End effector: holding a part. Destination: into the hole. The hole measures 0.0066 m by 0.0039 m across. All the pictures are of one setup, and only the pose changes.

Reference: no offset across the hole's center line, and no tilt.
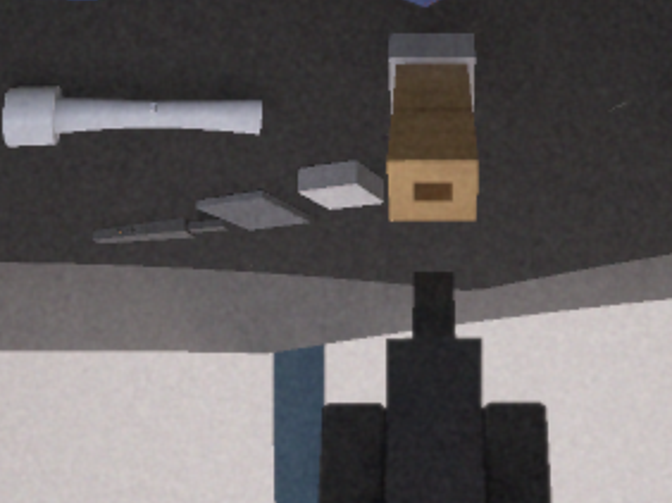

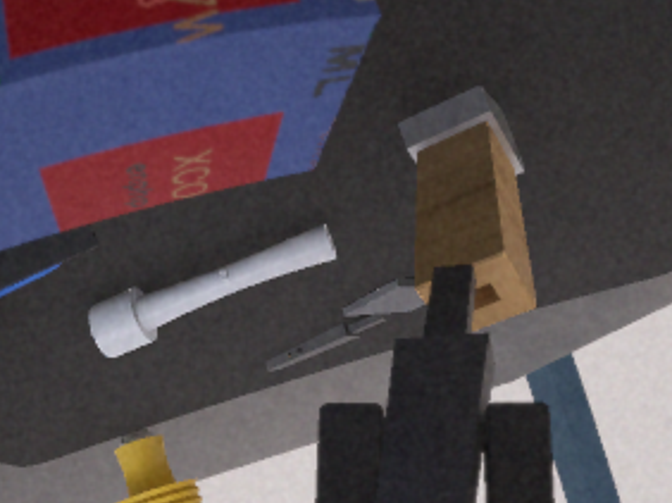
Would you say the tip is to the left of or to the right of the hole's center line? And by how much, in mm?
3.0 mm left
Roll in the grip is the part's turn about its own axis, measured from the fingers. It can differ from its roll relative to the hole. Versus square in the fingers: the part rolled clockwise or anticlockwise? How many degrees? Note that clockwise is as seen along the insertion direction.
11° anticlockwise
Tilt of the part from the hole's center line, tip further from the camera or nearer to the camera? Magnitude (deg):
2° nearer
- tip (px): (455, 272)
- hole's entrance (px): (476, 299)
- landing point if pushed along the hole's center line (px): (454, 262)

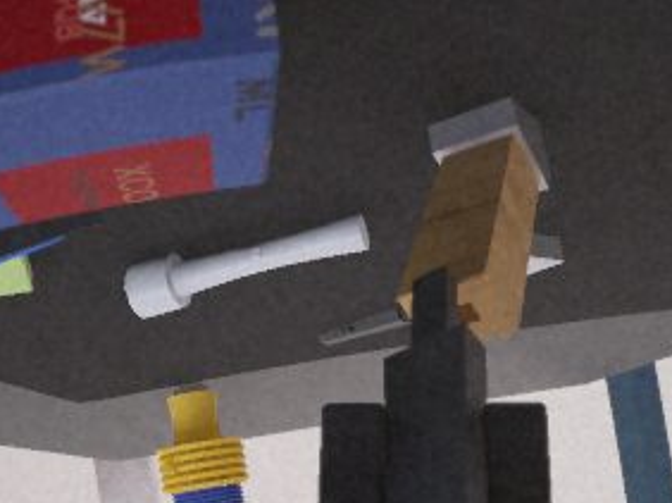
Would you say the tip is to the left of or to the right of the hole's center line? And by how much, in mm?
4.7 mm left
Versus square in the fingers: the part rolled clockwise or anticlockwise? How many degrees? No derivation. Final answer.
31° anticlockwise
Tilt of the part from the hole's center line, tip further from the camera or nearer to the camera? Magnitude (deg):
3° further
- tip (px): (434, 279)
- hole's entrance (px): (457, 316)
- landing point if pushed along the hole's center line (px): (435, 276)

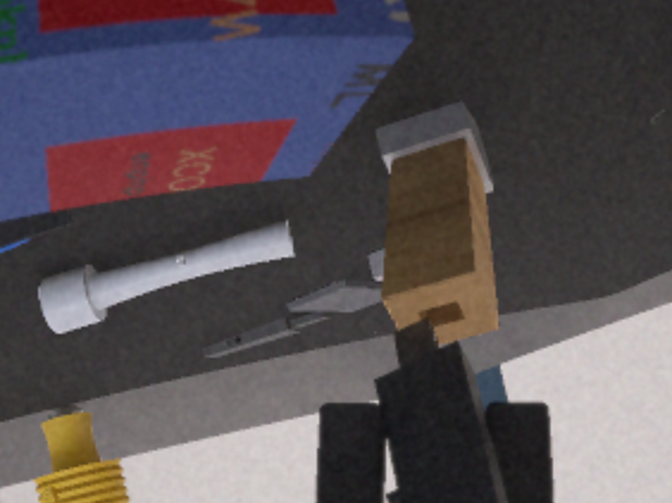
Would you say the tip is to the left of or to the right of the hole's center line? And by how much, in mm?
4.2 mm left
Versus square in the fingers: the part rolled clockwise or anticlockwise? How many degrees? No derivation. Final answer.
25° anticlockwise
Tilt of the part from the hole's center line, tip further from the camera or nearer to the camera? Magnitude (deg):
20° further
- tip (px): (414, 332)
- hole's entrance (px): (441, 315)
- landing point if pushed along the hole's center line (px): (414, 318)

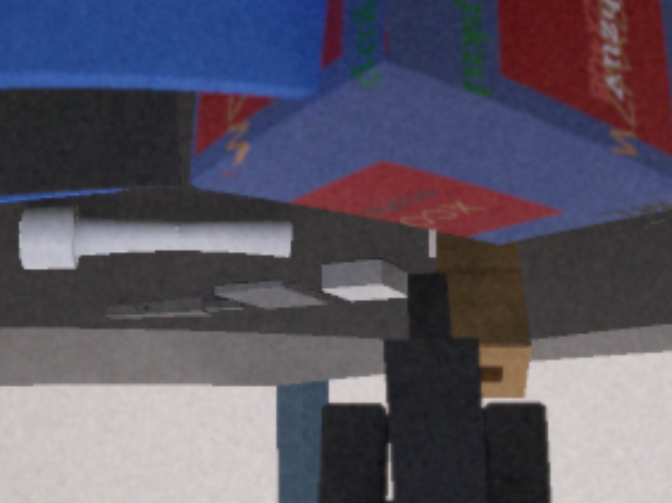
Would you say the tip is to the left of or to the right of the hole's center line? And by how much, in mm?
8.2 mm left
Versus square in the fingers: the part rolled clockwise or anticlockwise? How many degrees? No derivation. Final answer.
0°
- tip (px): (426, 281)
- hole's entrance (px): (483, 374)
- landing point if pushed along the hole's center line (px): (426, 278)

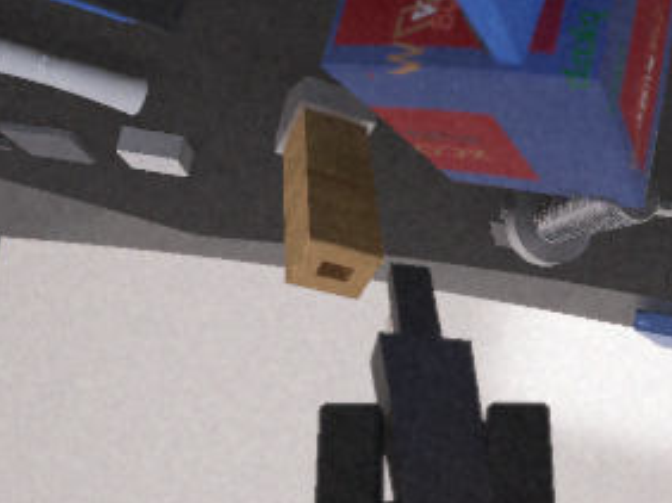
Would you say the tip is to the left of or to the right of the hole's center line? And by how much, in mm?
11.8 mm right
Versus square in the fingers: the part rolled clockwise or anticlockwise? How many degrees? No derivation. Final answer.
15° clockwise
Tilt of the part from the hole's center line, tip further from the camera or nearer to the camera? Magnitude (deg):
5° further
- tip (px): (407, 272)
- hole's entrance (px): (334, 271)
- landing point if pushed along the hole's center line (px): (391, 172)

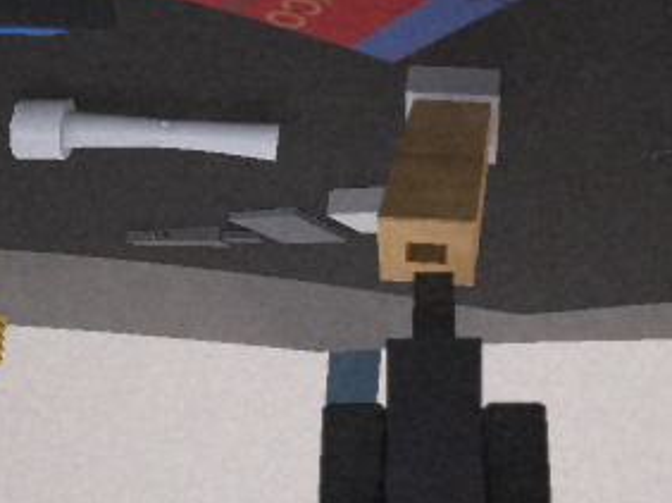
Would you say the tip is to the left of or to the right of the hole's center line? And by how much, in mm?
1.8 mm right
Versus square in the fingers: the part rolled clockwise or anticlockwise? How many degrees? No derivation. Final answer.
0°
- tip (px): (433, 279)
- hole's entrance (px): (426, 253)
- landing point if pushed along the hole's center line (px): (439, 247)

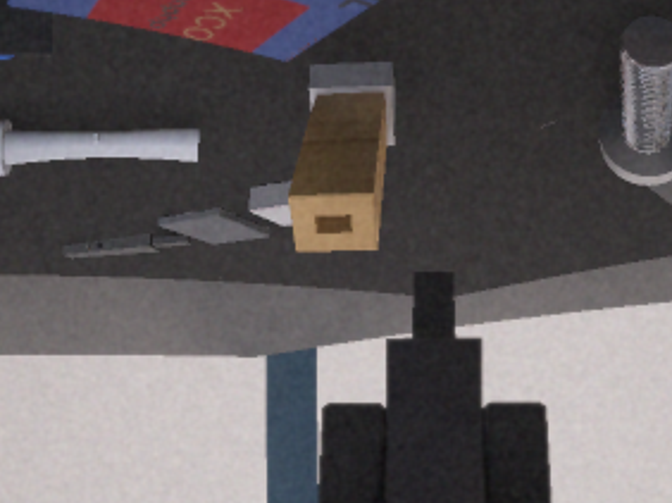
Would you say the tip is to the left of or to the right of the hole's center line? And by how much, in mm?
16.9 mm right
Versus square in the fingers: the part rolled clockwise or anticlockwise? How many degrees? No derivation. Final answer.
0°
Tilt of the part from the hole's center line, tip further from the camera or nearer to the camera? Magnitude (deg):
0°
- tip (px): (433, 279)
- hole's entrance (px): (333, 224)
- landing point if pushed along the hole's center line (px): (432, 188)
